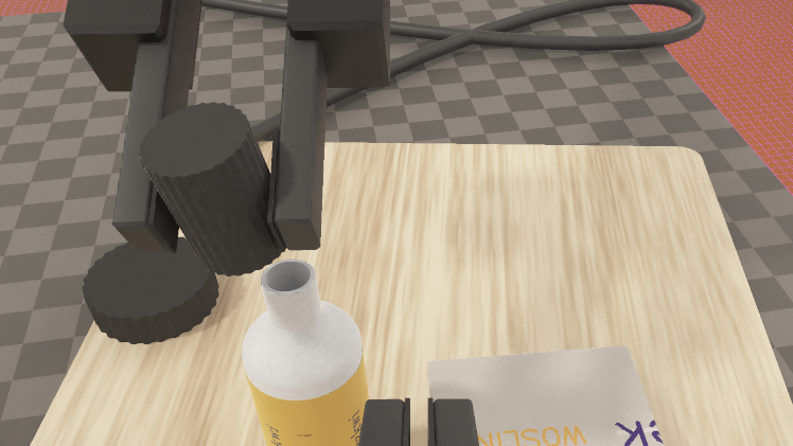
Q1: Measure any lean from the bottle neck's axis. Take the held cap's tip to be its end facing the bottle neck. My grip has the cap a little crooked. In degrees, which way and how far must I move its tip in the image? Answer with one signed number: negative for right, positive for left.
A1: 9°
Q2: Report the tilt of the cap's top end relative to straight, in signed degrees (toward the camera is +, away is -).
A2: +6°
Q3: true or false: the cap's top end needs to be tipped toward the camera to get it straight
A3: false
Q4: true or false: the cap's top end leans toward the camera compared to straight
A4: true
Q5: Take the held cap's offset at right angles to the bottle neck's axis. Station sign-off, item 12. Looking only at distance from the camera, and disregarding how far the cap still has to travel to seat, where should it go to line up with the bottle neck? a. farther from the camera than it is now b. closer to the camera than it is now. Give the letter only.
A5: a
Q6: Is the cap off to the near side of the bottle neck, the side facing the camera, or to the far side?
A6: near
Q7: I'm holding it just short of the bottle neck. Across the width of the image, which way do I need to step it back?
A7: To the right.
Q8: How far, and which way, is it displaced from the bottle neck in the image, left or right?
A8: 6.1 mm left
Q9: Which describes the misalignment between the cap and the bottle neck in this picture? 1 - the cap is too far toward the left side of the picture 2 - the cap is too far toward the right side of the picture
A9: 1
